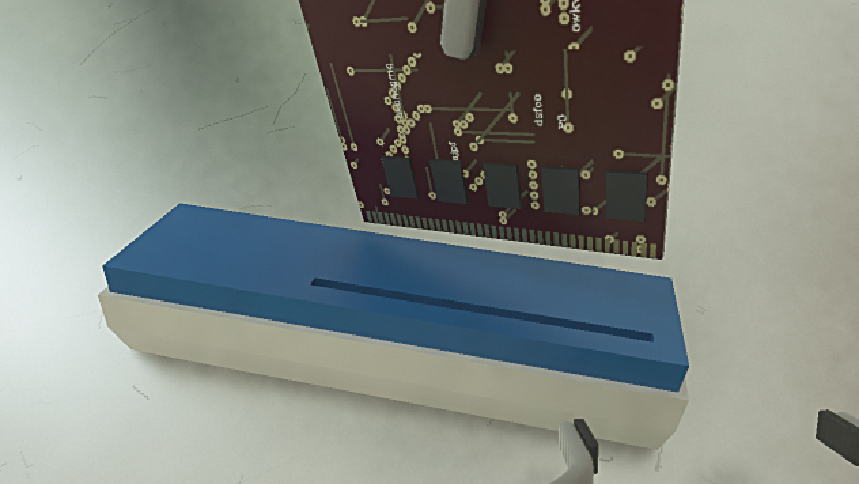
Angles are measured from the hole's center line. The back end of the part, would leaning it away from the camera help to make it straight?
Yes
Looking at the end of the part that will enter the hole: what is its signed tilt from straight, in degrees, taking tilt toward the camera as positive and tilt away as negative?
-6°
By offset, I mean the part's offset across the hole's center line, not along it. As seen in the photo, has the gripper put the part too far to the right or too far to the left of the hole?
It has put it too far to the right.
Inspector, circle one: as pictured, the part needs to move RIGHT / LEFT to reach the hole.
Left
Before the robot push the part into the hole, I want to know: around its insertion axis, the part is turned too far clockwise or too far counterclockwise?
Too far clockwise
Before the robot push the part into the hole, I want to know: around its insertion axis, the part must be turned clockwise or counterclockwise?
Counterclockwise
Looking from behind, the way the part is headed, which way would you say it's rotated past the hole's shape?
Clockwise.
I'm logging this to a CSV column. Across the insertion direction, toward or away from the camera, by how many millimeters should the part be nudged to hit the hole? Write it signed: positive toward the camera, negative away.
18.4
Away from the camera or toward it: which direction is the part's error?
Away from the camera.
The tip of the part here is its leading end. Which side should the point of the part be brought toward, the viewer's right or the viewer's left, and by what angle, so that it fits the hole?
The viewer's left, 14°
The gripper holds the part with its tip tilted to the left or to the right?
The tip is tilted to the right.
